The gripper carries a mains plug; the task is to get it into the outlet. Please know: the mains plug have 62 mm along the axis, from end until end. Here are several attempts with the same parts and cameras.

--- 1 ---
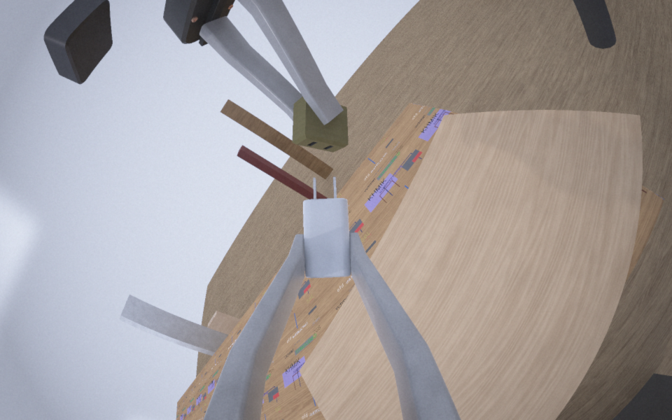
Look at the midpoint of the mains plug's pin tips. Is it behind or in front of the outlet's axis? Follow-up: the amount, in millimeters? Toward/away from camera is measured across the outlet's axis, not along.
2.7 mm behind
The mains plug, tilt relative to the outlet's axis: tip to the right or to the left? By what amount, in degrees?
2° left
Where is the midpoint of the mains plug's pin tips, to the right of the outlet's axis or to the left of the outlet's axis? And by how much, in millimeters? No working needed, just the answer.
2.5 mm right
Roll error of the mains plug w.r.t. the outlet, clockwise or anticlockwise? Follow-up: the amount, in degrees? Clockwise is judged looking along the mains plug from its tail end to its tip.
36° anticlockwise
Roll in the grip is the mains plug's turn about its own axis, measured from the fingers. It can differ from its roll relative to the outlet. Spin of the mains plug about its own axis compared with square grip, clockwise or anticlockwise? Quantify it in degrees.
0°
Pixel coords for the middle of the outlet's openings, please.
(320, 145)

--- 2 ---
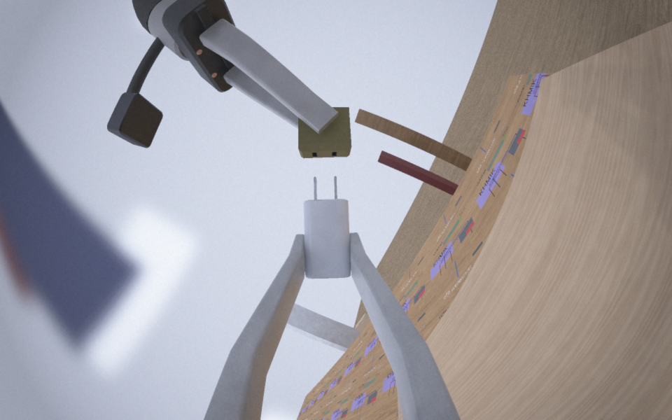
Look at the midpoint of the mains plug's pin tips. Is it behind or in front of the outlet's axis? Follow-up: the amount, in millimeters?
0.0 mm
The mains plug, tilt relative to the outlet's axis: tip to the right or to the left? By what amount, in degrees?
0°
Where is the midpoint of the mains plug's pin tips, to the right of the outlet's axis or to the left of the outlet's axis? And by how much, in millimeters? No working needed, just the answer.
0.0 mm
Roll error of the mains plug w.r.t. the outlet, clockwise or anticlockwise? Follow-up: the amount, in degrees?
0°
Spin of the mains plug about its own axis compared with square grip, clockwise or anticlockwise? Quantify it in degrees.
0°
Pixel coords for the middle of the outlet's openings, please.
(324, 154)

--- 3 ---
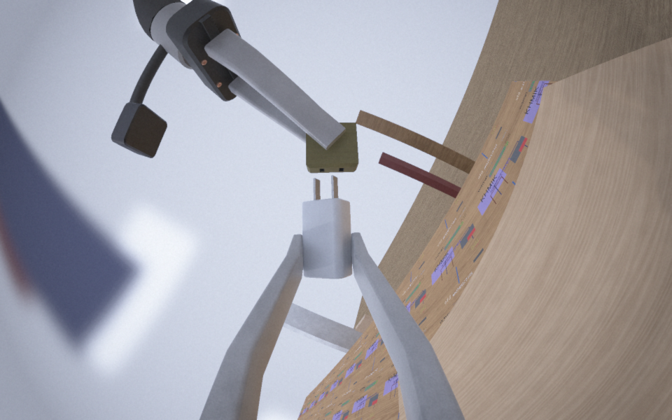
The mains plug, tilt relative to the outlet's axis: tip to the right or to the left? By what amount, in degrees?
0°
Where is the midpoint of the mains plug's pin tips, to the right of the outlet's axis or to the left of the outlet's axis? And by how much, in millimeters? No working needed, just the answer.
4.3 mm left
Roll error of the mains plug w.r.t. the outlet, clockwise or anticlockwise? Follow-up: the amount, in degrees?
27° anticlockwise
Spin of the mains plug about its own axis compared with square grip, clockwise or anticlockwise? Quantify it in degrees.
27° anticlockwise
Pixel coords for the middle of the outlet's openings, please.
(331, 170)

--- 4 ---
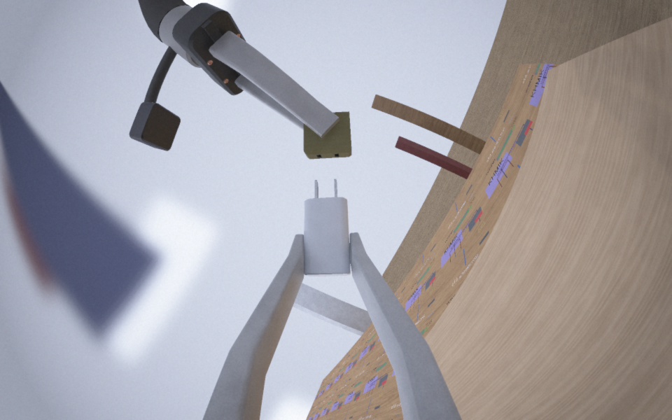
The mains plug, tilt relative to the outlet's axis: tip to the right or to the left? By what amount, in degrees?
1° right
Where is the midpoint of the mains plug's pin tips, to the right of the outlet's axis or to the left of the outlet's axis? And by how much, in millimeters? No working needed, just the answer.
2.0 mm left
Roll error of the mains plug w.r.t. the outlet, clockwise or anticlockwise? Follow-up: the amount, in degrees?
0°
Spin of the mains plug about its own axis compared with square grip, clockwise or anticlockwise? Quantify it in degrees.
5° anticlockwise
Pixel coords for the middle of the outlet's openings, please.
(328, 155)

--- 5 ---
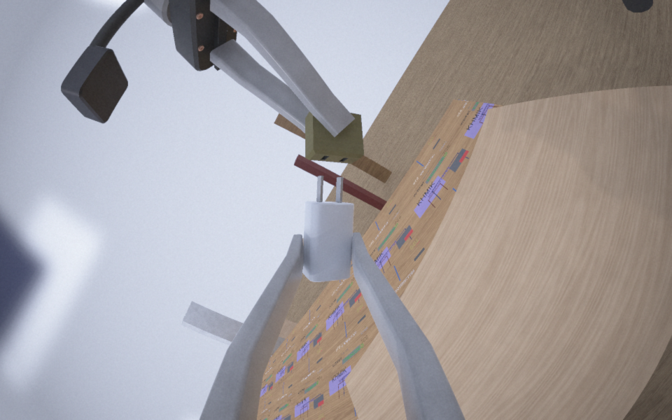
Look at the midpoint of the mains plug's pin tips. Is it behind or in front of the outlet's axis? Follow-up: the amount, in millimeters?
3.1 mm in front
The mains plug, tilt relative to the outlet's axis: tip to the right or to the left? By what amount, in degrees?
4° right
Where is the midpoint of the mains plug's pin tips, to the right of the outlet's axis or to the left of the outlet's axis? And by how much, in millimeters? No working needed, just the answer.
2.7 mm left
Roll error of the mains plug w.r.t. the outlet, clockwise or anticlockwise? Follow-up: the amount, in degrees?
1° clockwise
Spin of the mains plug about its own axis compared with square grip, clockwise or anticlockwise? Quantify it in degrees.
22° clockwise
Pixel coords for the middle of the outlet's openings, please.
(334, 158)
